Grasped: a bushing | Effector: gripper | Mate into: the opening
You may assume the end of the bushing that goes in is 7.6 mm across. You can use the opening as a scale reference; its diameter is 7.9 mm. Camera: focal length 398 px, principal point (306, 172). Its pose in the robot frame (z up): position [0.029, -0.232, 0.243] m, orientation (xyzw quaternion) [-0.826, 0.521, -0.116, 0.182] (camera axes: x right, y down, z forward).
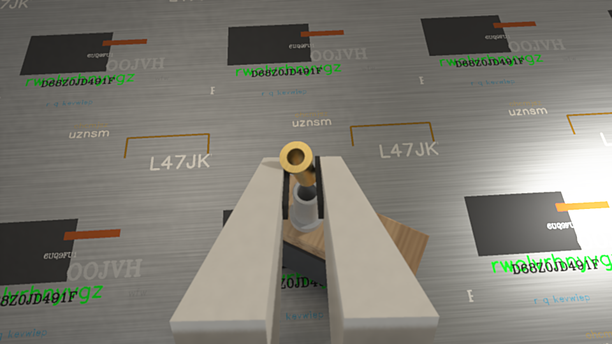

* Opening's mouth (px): (306, 191)
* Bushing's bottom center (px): (307, 176)
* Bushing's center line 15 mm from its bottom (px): (298, 162)
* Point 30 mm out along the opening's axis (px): (307, 155)
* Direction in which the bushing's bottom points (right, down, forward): [0.18, 0.31, 0.93]
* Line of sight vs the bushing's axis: 20.2°
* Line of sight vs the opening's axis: 22.1°
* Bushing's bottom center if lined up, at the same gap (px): (307, 176)
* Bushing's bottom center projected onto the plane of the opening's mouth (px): (306, 191)
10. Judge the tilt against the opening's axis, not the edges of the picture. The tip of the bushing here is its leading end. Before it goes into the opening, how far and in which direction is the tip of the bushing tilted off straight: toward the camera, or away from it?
6.8° away from the camera
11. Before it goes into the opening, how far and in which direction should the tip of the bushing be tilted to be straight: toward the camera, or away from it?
6.8° toward the camera
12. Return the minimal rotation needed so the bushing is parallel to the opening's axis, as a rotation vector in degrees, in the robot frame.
[6, 10, 0]
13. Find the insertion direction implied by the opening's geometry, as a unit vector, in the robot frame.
[0.00, 0.00, -1.00]
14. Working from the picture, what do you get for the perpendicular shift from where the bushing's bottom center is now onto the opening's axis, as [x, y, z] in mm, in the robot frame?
[0.0, 0.0, 0.0]
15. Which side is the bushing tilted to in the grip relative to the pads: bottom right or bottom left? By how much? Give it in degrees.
Right, 10.3°
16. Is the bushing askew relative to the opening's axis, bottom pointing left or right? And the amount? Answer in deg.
Right, 10.2°
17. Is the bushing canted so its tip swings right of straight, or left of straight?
Right
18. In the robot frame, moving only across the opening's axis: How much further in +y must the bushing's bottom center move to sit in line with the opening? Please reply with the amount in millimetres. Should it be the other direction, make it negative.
0.0
